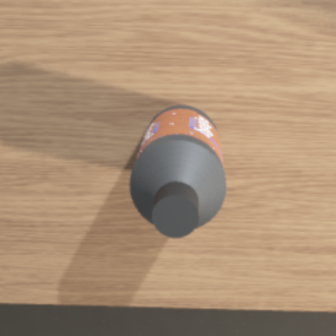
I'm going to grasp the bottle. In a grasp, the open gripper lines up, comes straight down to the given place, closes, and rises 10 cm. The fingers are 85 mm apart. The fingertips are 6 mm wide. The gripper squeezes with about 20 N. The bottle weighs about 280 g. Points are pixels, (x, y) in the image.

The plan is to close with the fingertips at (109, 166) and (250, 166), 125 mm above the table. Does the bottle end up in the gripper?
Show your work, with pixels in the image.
Way in: clear.
Between the pads: nothing. They close 7 mm to the side of it.
Answer: No
